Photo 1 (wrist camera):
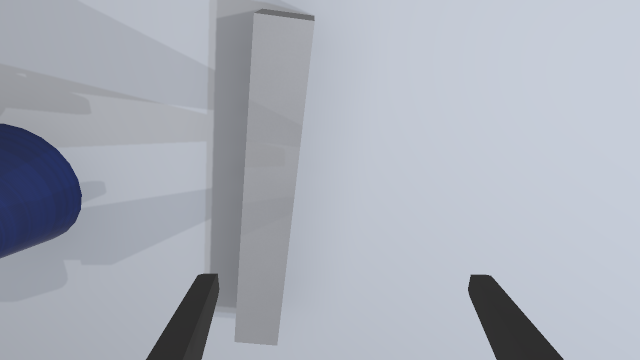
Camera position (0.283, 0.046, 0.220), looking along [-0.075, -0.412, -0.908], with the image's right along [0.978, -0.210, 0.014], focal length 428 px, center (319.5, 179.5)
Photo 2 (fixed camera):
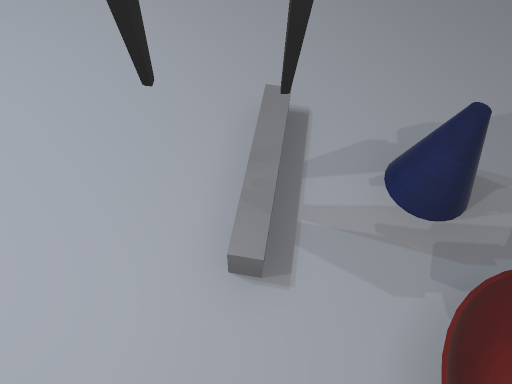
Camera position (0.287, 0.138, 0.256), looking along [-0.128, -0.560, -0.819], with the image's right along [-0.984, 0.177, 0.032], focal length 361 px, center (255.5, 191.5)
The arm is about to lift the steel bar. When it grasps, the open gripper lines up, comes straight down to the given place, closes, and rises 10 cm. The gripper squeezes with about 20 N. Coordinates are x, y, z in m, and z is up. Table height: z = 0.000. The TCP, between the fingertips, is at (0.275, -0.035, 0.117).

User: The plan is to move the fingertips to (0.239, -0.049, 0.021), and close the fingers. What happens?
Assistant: It's held firmly, and lifts cleanly.
